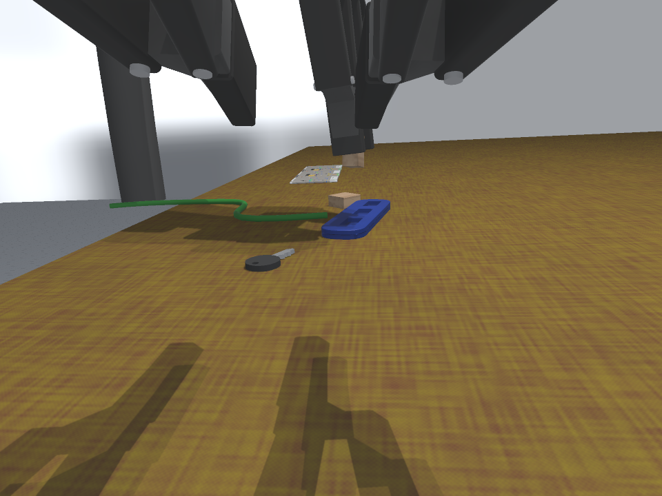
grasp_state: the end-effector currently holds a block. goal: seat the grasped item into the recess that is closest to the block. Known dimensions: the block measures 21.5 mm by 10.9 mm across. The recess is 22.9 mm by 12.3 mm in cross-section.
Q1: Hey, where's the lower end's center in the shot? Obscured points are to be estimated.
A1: (353,167)
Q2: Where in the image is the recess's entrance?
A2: (351,221)
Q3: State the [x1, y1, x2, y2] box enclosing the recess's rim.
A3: [339, 217, 362, 225]
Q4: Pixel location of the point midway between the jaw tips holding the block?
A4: (354,152)
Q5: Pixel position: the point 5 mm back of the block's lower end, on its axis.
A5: (353,160)
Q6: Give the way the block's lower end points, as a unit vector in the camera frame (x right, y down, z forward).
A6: [0.00, 0.99, 0.12]
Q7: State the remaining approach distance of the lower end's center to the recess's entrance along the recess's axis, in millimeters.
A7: 41.1 mm
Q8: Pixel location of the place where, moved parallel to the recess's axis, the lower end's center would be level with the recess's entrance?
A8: (355,222)
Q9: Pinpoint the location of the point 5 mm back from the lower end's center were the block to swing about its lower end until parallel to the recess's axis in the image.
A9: (353,160)
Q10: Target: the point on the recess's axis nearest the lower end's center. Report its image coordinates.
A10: (349,166)
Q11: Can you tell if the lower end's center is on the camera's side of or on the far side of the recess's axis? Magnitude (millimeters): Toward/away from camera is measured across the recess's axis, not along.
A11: Unclear from this view: probably between 6.0 mm to the camera's side and 8.0 mm to the far side. A closer look or another angle would help.
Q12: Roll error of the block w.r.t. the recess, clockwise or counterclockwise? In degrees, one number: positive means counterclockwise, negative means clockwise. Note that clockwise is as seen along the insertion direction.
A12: +2
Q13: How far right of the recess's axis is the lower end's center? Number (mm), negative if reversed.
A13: +3.0
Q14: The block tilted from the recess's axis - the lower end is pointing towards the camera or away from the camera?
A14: towards
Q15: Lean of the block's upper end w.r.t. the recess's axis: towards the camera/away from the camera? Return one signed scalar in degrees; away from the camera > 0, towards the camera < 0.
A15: +10
